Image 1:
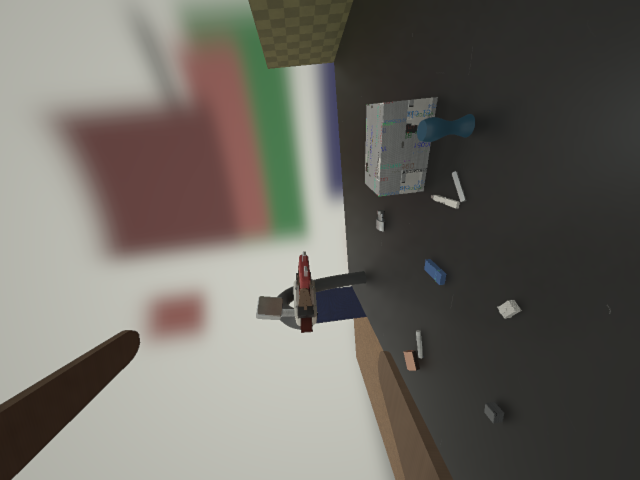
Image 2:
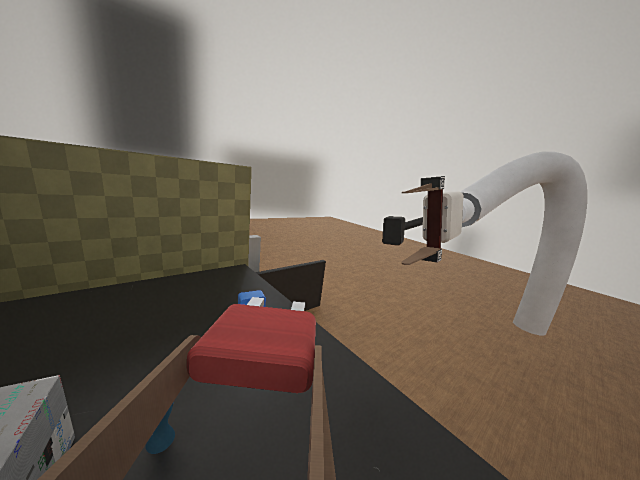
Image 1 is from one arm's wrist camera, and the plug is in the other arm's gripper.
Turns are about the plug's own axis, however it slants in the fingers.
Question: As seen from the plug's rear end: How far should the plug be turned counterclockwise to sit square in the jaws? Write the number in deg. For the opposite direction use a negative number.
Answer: 2
